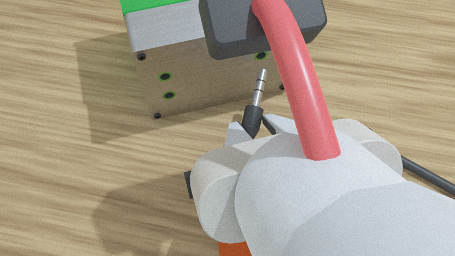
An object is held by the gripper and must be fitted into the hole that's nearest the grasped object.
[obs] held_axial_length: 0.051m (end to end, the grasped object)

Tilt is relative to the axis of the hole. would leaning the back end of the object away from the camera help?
no
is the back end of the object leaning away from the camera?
yes
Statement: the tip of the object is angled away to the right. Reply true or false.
true
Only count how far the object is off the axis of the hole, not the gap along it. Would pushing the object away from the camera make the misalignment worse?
Yes
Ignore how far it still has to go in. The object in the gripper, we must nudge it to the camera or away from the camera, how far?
To the camera, 7 mm.
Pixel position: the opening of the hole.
(261, 55)
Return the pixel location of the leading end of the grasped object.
(263, 69)
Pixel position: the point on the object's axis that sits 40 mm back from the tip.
(251, 122)
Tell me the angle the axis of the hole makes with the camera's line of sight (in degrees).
53.8°
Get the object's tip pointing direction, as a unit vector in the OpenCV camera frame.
[0.23, -0.93, 0.28]
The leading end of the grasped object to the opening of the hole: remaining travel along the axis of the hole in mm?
7 mm
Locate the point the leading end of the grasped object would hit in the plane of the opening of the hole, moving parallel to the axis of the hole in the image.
(260, 61)
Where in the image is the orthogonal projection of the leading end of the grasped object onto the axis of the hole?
(264, 63)
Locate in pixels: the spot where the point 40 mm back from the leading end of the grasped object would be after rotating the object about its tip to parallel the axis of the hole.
(280, 116)
